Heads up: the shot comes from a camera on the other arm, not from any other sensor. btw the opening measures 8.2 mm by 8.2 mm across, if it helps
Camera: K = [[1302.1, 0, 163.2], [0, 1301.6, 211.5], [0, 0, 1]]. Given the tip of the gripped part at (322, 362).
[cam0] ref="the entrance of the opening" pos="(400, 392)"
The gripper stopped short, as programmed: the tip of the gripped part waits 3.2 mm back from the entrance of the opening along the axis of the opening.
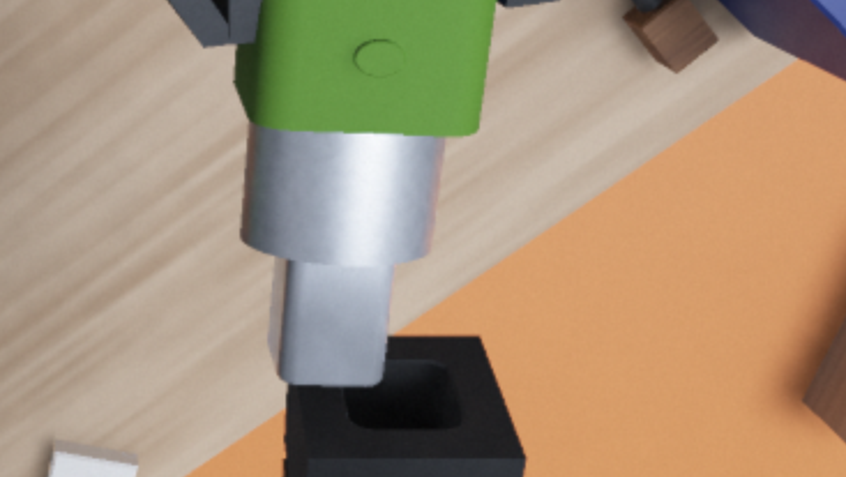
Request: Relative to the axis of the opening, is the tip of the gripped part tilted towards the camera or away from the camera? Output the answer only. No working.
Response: Towards

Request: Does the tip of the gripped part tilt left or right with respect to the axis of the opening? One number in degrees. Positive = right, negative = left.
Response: -1

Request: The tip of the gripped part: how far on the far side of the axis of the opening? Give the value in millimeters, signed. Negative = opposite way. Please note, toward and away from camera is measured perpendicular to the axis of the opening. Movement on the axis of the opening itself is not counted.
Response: -1.9

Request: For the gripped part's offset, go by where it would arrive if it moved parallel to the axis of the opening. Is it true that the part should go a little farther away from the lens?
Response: Yes

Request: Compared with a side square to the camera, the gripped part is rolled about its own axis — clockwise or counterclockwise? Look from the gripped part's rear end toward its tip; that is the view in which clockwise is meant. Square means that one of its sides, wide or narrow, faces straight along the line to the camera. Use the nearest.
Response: Counterclockwise

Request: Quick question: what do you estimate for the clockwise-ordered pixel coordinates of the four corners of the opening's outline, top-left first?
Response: (337, 360), (445, 360), (467, 427), (351, 427)

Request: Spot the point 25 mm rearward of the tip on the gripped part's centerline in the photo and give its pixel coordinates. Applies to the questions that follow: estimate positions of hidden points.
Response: (358, 16)

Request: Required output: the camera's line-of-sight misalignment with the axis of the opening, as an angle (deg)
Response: 54 deg

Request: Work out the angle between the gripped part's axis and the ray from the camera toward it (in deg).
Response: 65 deg

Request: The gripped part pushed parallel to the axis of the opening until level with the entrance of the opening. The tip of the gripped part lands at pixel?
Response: (320, 399)

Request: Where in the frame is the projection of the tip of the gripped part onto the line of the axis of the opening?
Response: (403, 356)
